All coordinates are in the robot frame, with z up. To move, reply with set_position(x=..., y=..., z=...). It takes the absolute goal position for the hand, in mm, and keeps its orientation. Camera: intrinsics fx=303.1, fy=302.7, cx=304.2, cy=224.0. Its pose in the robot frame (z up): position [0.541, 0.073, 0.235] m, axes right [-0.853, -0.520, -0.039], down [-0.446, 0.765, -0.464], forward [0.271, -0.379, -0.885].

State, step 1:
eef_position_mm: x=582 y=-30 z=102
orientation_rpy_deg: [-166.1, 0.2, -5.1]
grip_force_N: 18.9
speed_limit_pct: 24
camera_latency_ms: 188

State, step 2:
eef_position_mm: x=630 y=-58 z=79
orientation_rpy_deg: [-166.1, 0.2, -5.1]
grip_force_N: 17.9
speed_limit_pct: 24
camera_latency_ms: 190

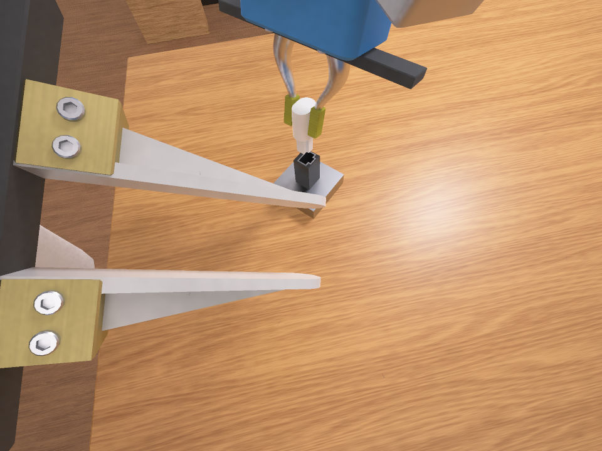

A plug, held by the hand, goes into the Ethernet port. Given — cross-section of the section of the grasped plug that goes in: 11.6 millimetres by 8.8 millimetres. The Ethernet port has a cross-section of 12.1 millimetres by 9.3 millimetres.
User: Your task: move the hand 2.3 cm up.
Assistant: set_position(x=630, y=-58, z=102)
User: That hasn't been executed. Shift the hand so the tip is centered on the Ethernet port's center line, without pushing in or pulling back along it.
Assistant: set_position(x=630, y=-60, z=79)
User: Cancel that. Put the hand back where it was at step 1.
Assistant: set_position(x=582, y=-30, z=102)
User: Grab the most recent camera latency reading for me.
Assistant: 190 ms
